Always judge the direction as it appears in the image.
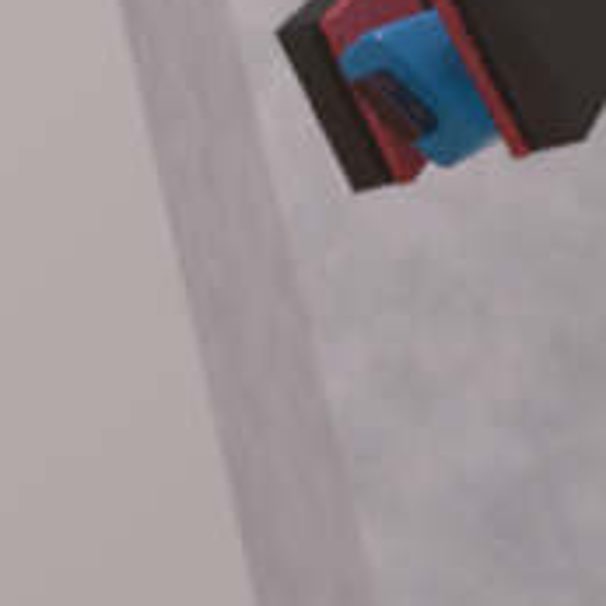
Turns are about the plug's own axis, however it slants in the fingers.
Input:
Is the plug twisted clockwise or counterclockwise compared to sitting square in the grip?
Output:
counterclockwise

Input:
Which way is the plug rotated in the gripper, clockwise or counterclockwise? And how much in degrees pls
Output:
24° counterclockwise
